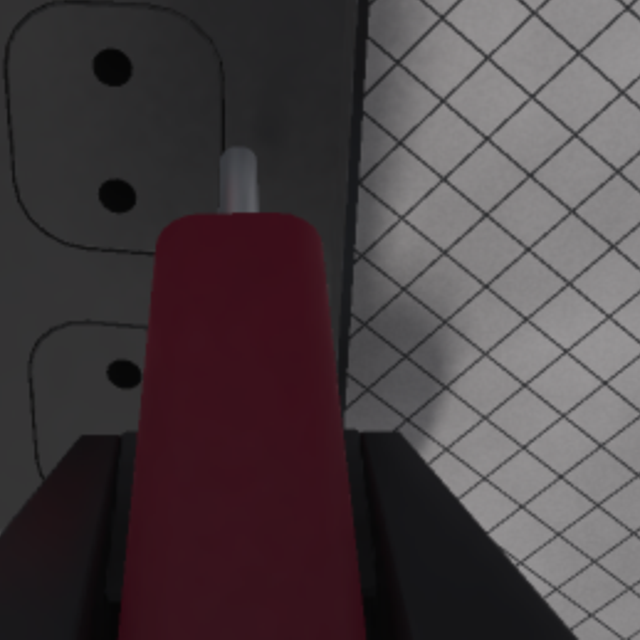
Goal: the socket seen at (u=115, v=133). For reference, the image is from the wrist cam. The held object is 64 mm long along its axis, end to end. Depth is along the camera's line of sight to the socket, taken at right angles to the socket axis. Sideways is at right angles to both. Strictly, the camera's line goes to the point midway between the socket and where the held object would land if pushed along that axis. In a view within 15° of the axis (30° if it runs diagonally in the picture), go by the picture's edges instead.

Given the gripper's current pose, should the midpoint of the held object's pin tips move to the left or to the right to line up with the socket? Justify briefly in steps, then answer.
Tip at (238, 219), socket at (115, 133)
Gap along the axis ≈ 9.9 mm
Pushed straight in, it lands at (249, 182)
Its miss has a component of 142.6 px to the right
Scale that way ≈ 7.44 px/mm
Offset = 142.6 / 7.44 = 19.2 mm
Final answer: left
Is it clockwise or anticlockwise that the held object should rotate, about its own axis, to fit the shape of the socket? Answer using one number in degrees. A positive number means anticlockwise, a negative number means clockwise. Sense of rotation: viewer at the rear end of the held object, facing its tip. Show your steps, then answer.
Across its tip, its midline runs from (222, 219) to (255, 219)
Matched to the socket, that would run from (222, 219) to (255, 219)
So it's rolled about 0°
Final answer: 0
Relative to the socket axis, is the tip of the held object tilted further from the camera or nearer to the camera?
nearer
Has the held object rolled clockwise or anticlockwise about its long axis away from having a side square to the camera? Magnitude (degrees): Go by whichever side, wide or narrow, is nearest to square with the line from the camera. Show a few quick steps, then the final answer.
Across its tip, its midline runs from (222, 219) to (255, 219)
Square to the camera, that would run from (222, 219) to (255, 219)
So it's rolled about 0°
Final answer: 0 deg
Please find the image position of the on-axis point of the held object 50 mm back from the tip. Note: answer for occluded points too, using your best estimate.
(242, 618)
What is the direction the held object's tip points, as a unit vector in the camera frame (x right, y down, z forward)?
[-0.02, -0.53, 0.85]
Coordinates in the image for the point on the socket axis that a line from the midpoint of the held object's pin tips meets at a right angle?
(94, 166)
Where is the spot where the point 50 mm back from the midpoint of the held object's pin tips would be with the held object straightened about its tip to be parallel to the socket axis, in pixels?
(150, 535)
